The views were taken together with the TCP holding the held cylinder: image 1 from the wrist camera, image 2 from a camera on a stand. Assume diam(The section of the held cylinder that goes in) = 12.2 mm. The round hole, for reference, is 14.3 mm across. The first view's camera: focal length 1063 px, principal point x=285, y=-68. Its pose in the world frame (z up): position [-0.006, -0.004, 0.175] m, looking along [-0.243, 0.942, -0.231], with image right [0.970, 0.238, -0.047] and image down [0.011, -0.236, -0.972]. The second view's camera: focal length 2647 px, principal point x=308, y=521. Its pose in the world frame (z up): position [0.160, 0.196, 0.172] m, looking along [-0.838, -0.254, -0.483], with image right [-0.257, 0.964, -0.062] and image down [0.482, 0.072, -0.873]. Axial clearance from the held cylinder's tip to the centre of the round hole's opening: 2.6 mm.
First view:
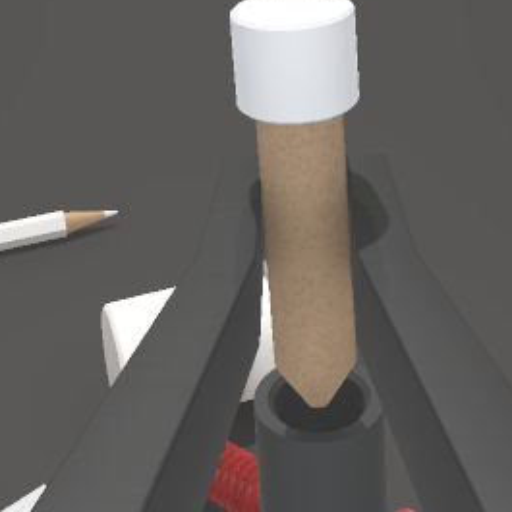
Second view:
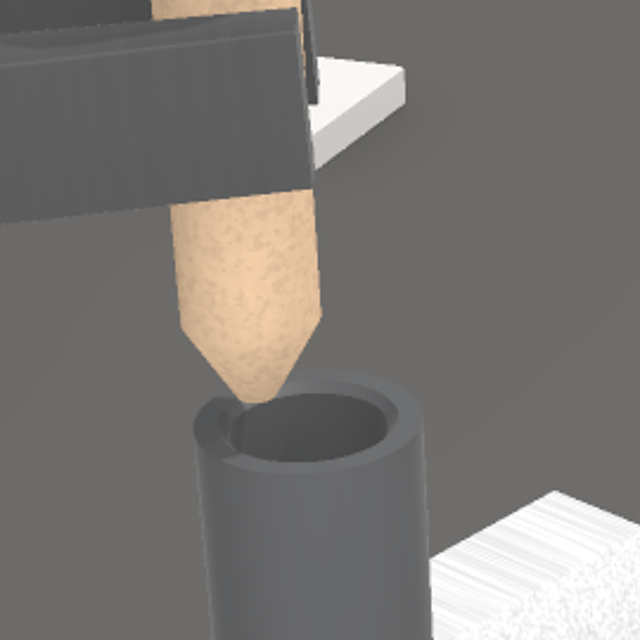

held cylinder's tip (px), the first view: x=318, y=400
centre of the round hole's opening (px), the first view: x=319, y=396
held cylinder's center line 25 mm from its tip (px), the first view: x=308, y=250
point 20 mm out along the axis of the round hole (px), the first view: x=313, y=280
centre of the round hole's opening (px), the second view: x=307, y=420
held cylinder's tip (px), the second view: x=257, y=394
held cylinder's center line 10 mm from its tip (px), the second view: x=248, y=290
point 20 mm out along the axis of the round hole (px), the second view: x=292, y=209
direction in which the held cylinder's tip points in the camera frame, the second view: [0.06, 0.88, 0.47]
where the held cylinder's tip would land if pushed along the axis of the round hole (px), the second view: x=259, y=421
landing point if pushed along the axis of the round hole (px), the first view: x=318, y=415
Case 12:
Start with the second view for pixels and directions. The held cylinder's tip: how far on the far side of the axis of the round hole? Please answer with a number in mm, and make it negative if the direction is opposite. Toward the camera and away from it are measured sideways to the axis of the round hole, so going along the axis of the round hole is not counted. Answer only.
0.4
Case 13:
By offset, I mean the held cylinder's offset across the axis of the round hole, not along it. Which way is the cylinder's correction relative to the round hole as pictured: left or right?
Right
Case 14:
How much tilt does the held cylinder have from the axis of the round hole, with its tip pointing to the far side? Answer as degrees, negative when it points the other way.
-1
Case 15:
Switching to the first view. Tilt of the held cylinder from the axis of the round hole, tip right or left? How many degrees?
1° right
